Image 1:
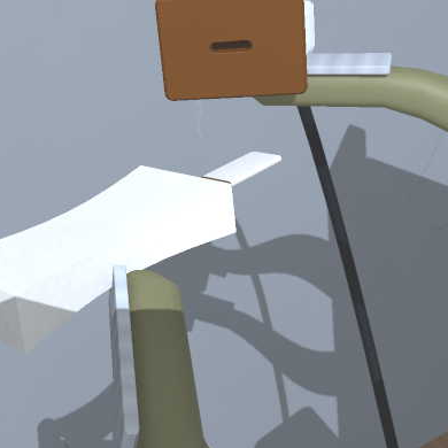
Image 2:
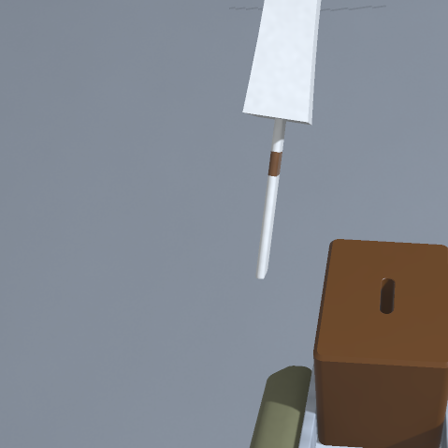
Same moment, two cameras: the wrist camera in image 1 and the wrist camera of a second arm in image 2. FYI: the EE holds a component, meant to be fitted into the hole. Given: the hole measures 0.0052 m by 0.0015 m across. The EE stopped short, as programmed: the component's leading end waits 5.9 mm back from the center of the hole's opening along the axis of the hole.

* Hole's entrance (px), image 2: (387, 295)
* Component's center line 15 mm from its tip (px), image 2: (280, 120)
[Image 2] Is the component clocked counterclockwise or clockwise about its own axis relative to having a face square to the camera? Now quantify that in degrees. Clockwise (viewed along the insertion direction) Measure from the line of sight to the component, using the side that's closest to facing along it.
4 degrees clockwise
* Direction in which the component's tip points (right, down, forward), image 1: [0.76, -0.28, 0.58]
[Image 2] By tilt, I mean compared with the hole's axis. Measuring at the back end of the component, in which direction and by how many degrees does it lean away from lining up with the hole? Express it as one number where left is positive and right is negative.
-10°
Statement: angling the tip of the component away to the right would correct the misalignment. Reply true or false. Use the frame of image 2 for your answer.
true
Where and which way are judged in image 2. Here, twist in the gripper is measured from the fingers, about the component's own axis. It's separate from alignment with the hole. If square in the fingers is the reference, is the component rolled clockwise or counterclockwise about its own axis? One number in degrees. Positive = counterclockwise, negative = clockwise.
+18
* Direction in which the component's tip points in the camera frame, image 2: [-0.15, 0.98, 0.15]
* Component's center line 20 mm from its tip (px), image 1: (156, 212)
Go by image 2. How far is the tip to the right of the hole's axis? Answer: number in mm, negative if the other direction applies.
-13
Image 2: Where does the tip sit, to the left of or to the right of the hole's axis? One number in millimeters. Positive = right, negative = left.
-13
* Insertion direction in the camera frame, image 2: [-0.03, 0.73, 0.68]
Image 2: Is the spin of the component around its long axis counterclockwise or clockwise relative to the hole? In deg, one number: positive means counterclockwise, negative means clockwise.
+4
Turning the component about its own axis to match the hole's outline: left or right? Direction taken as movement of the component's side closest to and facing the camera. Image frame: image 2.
Left
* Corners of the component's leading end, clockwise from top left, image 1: (251, 150), (281, 155), (282, 162), (251, 156)
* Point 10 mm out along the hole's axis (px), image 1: (226, 76)
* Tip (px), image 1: (266, 156)
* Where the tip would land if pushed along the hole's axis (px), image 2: (266, 314)
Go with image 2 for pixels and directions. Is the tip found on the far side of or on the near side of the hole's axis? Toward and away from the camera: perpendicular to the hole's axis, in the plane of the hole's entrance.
Near side
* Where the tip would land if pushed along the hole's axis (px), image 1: (267, 135)
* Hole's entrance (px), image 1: (230, 47)
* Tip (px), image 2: (261, 274)
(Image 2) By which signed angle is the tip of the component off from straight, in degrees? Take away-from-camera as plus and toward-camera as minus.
-34°
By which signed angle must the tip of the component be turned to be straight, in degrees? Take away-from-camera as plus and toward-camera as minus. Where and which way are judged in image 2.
+34°
